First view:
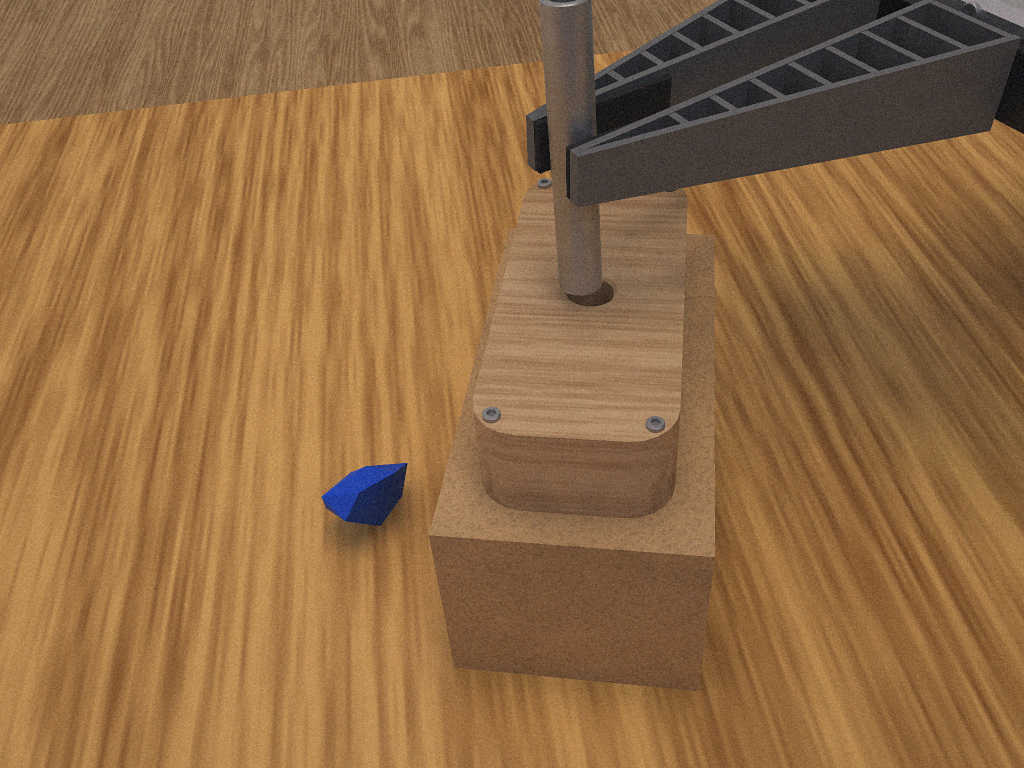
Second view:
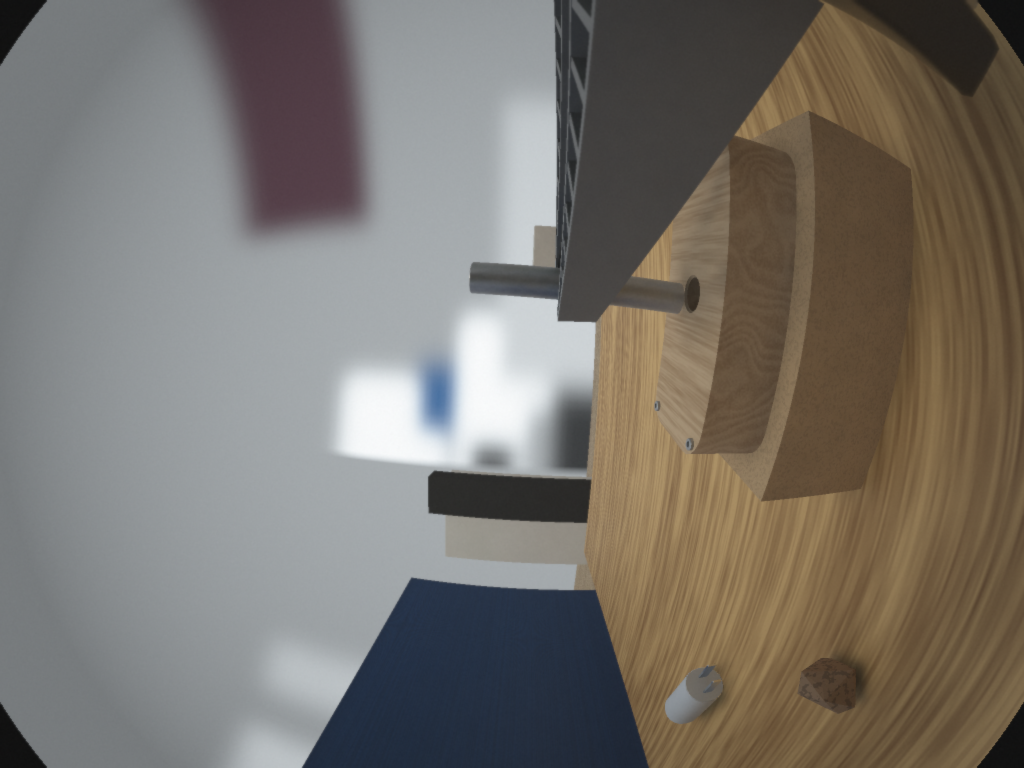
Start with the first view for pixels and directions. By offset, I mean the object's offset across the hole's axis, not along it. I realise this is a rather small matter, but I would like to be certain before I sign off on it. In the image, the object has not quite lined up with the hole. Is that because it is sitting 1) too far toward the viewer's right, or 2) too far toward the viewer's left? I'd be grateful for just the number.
2

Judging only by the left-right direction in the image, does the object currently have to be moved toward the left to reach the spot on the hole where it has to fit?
No

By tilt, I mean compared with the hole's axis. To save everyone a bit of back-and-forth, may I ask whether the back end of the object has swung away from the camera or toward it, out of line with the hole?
Away

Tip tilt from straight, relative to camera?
2° toward the camera.

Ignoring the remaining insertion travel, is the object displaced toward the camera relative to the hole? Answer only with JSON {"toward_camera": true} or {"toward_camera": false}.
{"toward_camera": true}

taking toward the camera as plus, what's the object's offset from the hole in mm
+2 mm

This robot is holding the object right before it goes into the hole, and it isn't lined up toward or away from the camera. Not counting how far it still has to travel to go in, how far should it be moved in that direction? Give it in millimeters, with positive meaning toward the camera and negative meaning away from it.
-2 mm
